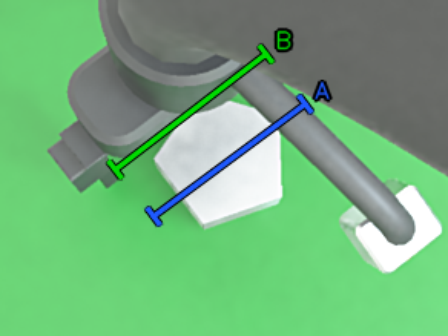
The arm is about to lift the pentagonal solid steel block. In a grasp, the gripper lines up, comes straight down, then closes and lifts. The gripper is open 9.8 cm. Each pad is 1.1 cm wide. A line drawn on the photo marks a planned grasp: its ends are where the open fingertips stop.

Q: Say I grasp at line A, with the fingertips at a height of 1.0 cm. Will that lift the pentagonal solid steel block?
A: Yes
